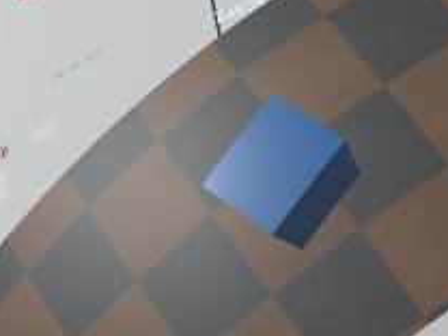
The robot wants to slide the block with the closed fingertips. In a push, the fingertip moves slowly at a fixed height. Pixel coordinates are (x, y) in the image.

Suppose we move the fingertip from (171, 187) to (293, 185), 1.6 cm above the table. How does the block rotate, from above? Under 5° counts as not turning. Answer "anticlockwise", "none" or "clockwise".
anticlockwise
